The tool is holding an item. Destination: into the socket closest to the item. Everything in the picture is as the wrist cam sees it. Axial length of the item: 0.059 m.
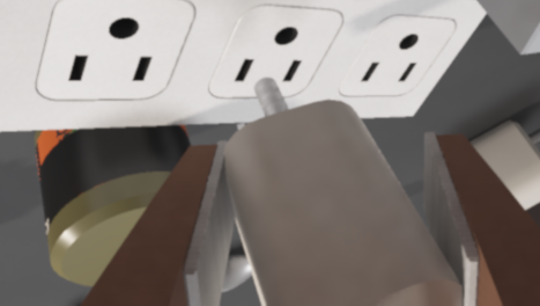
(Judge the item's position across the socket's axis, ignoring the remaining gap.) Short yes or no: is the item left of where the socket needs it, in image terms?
Yes
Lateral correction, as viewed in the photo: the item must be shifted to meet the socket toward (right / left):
Right
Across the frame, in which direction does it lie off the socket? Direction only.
left
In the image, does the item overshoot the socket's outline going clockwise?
No.
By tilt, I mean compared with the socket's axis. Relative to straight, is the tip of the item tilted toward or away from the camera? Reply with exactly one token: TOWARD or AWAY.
AWAY
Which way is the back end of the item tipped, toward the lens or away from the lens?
Toward the lens
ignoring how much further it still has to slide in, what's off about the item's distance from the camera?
it's too close
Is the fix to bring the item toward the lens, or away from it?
Away from the lens, 5 mm.
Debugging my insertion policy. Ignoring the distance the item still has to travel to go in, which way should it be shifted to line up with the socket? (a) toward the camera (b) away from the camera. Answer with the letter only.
b
